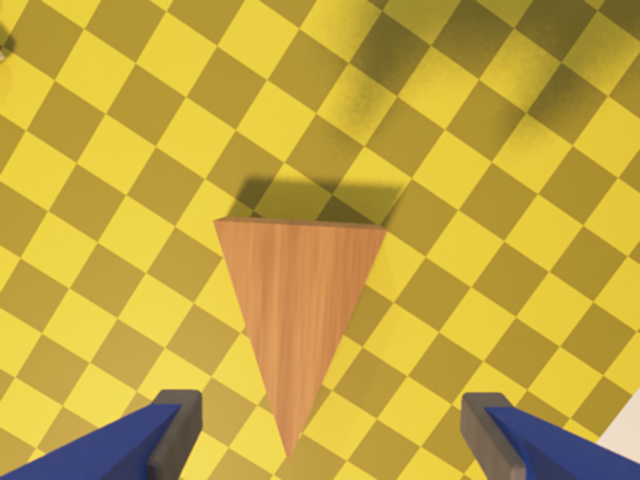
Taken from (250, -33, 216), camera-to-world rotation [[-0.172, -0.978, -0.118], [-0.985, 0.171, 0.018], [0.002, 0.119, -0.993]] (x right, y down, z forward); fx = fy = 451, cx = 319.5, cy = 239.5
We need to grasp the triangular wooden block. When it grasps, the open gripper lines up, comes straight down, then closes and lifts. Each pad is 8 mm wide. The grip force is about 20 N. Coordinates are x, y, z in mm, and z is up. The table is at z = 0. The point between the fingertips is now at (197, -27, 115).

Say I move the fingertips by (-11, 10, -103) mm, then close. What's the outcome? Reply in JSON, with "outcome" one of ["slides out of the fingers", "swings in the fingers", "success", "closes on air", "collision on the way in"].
{"outcome": "success"}
